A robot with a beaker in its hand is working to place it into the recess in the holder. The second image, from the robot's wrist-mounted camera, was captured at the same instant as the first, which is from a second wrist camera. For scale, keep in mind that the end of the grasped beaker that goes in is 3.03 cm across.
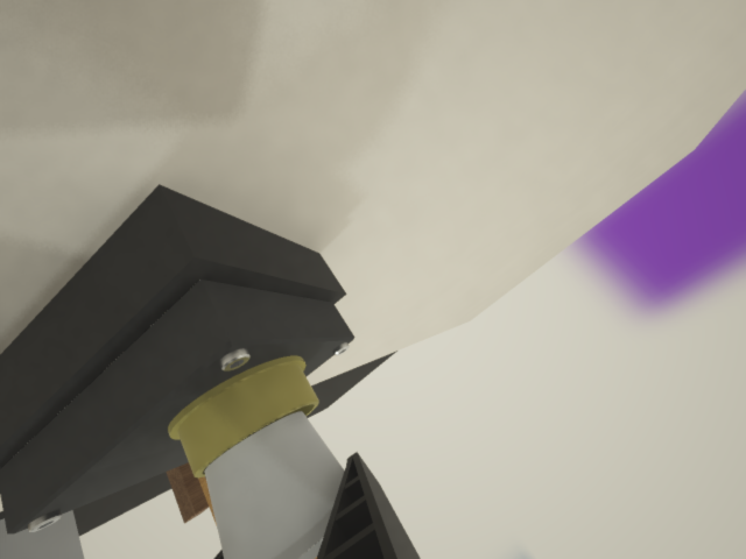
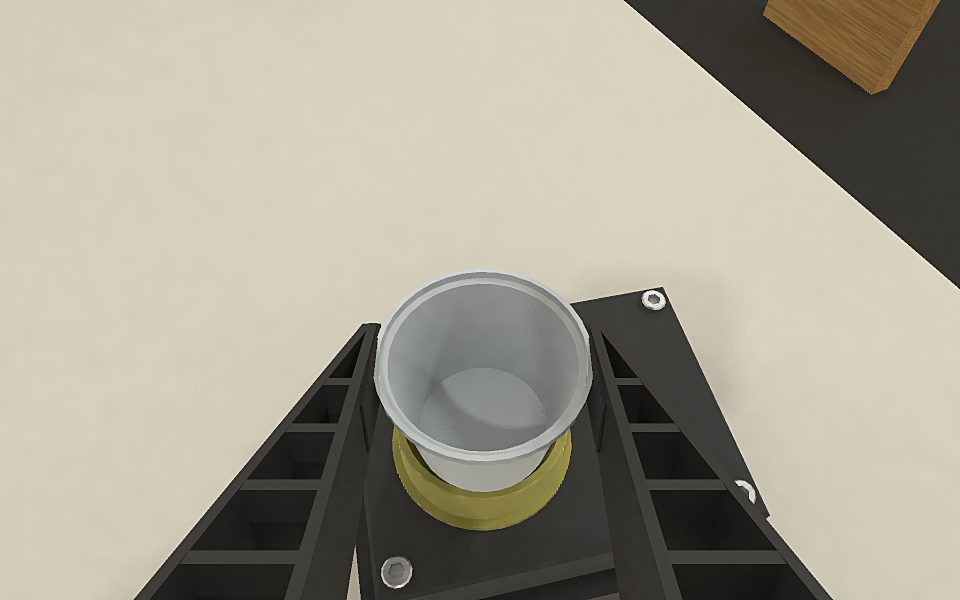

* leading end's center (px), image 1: [257, 440]
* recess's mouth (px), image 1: [263, 437]
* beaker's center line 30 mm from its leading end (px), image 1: [304, 543]
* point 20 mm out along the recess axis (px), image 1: [292, 501]
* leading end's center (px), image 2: [483, 425]
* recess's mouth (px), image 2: [481, 413]
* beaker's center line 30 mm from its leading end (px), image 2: [483, 358]
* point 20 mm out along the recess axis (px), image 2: [481, 370]
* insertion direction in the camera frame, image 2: [0.00, 0.59, 0.81]
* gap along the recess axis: 0 mm
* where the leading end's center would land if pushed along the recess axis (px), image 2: [483, 425]
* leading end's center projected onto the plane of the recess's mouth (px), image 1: [257, 440]

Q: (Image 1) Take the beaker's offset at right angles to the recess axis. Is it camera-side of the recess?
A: Yes.

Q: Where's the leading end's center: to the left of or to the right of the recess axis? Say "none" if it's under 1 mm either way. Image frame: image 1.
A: left

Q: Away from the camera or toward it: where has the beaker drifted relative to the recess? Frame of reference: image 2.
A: Toward it
